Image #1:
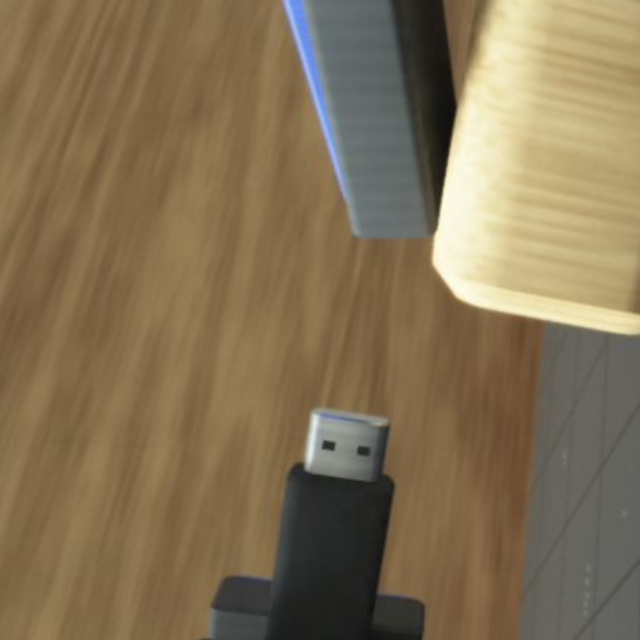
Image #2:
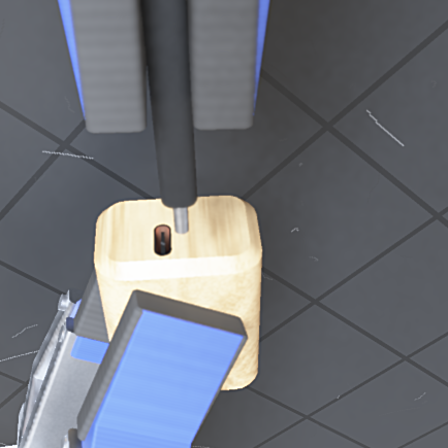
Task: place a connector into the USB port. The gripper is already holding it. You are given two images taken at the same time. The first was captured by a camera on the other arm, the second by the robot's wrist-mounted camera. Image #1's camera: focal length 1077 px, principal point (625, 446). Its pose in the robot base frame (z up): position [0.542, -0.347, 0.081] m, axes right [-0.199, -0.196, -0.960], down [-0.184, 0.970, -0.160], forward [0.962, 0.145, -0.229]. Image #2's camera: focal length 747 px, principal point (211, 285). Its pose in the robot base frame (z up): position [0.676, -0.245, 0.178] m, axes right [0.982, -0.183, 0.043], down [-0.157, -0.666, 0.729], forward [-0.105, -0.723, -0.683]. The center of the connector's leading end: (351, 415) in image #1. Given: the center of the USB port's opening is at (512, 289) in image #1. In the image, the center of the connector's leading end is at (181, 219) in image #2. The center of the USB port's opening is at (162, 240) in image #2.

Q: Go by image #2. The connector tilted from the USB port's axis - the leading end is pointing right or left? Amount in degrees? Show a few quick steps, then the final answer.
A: Leading end at (181, 219)
30 mm back along its center line: (168, 60)
If it were straight, that would be at (170, 59)
The difference has a component of 1.8 px left
At about 7.06 px/mm, that's 1.8 / 7.06 = 0.3 mm
Its tail end leans asin(0.3 / 30) = 1° that way, so its leading end points right
Answer: 1 degree right
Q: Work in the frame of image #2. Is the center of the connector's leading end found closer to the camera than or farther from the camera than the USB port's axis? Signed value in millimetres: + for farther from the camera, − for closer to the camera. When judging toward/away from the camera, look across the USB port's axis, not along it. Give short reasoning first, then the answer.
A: Image #2: leading end at (181, 219), USB port at (162, 240)
Image #1: leading end at (351, 415), USB port at (512, 289)
Let g be the gap along the axis, d the offset away from image #2's camera, and s the offset to the right in image #2
s ≈ 3.8 mm
In image #2 it looks 3.3 mm out along the axis: 0.73 g + 0.68 d - 0.01 s = 3.3
In image #1 it looks -14.2 mm across the axis (right is positive): 1.0 d - 0.05 s = -14.2
Solving: g = 17.6 mm, d = -14.0 mm
Answer: -14.0
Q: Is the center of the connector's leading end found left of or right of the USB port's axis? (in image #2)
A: Right
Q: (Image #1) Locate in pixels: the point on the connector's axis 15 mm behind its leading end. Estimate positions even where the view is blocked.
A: (332, 542)
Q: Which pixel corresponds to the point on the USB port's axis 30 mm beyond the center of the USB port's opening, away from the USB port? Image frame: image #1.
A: (461, 555)
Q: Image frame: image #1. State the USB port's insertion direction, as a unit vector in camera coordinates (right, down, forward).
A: [0.22, -0.93, -0.30]
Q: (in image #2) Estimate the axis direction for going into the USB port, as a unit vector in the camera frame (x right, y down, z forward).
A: [0.02, 0.69, 0.72]
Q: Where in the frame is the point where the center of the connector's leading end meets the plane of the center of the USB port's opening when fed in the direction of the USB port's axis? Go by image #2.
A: (186, 289)
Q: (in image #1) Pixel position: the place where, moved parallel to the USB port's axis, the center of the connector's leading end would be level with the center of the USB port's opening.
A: (375, 255)
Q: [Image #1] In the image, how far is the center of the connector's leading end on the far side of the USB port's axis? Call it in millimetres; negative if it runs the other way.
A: 3.9
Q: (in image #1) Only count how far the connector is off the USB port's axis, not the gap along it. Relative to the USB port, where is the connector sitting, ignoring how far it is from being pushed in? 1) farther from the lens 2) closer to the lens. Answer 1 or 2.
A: 1
